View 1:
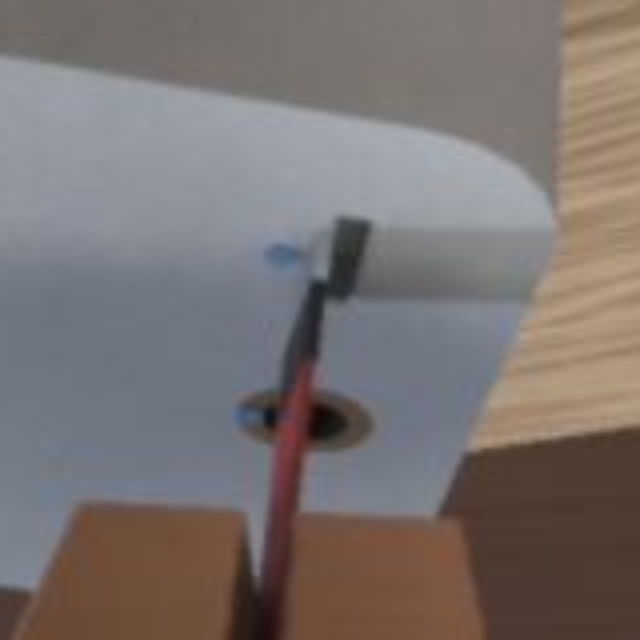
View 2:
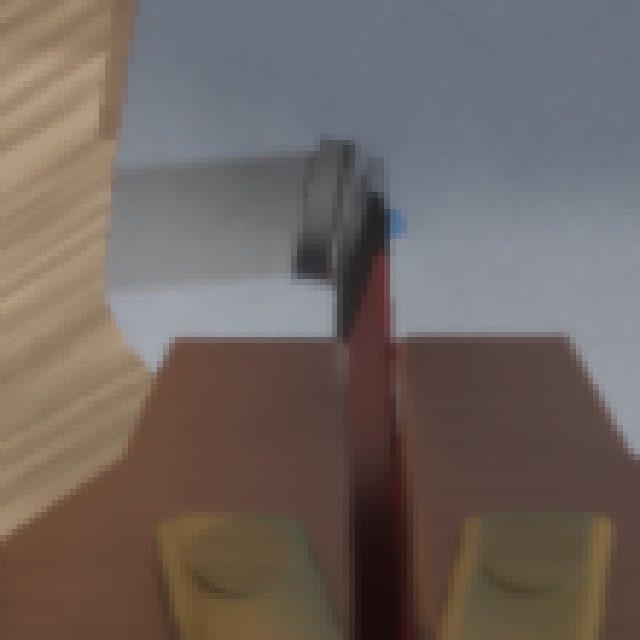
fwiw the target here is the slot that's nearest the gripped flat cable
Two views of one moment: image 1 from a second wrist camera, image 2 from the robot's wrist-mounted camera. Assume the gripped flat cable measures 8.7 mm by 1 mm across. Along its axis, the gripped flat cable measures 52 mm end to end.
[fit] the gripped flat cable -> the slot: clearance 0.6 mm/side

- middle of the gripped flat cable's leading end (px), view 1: (310, 269)
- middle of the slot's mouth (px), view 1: (344, 263)
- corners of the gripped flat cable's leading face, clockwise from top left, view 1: (317, 226), (333, 230), (303, 308), (289, 305)
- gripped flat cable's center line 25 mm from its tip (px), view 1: (269, 617)
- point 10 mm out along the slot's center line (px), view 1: (330, 396)
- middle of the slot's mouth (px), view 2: (322, 214)
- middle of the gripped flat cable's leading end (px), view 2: (357, 214)
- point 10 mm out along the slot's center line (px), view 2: (326, 301)
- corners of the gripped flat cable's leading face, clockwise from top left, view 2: (368, 154), (384, 157), (347, 273), (332, 270)
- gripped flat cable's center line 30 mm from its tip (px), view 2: (375, 554)
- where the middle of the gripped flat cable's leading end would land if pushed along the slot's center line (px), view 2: (357, 210)
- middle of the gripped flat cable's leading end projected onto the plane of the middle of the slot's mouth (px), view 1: (311, 262)

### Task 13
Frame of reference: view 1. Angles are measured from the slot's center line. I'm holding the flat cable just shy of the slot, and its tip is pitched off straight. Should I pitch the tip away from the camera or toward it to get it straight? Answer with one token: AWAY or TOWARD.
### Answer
TOWARD

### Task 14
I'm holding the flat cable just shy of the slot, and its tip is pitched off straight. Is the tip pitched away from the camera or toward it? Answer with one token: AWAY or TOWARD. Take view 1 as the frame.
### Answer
AWAY

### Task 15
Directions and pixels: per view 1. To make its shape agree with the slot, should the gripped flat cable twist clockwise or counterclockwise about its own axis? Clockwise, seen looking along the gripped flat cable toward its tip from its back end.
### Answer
counterclockwise

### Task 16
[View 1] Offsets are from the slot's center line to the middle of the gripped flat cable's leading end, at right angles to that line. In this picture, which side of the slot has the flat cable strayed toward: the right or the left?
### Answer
It has strayed toward the left.

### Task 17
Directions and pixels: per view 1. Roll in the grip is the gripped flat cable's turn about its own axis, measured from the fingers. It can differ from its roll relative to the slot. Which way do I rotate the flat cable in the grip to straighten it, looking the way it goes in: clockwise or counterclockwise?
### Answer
counterclockwise

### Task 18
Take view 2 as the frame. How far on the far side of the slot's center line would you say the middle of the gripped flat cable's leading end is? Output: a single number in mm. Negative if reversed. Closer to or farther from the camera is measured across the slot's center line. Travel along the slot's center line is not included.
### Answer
-0.1

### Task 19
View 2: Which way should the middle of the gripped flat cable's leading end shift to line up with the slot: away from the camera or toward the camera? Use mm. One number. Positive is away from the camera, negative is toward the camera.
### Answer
0.1
